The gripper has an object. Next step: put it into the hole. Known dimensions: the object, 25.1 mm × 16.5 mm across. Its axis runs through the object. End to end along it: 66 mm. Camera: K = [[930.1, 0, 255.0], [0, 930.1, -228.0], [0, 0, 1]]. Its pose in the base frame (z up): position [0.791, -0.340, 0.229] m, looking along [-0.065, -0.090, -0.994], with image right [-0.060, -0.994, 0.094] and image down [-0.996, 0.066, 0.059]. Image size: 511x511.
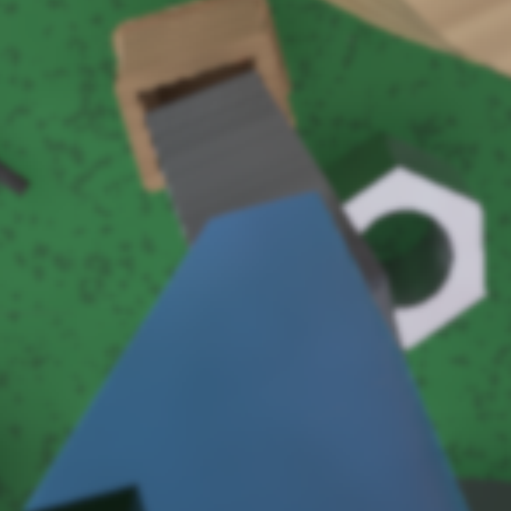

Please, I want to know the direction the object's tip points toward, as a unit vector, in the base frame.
[0.13, 0.20, -0.97]
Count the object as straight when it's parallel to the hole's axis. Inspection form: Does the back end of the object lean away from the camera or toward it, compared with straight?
The back end leans 8.2° away from the camera.
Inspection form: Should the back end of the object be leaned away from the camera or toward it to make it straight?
The back end should be leaned 8.2° toward the camera.
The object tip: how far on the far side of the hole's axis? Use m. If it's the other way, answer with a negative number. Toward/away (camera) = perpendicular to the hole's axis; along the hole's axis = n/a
0.0000
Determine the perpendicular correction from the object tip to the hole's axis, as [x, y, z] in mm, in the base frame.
[0.0, 0.0, 0.0]
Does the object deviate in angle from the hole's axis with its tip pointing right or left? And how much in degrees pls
11.6° left
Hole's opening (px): [207, 112]
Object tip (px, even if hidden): [208, 122]
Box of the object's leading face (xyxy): [149, 73, 265, 171]
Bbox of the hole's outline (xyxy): [139, 58, 274, 167]
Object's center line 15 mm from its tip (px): [228, 162]
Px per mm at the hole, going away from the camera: 4.5
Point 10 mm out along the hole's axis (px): [209, 133]
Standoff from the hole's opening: 0.0048 m
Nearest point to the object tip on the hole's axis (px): [208, 122]
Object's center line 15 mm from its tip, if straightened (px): [211, 155]
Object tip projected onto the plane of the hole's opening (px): [207, 112]
